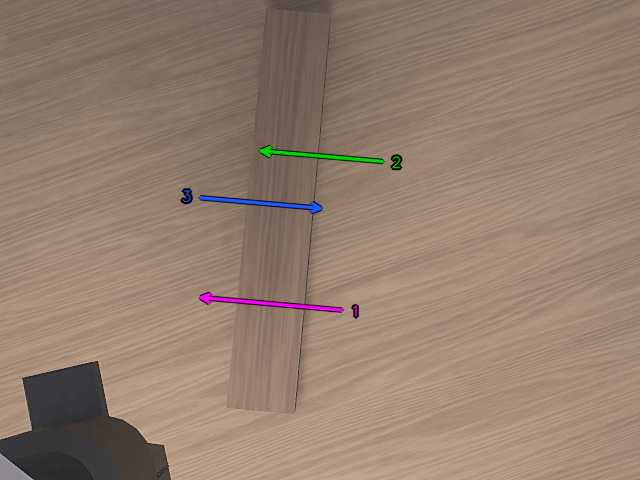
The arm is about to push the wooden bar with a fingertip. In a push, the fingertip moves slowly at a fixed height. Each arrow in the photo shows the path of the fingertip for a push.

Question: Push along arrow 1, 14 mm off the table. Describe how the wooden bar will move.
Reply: It slides, and turns clockwise by about 30° (seen from above).

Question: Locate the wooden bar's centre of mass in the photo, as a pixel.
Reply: [280, 209]
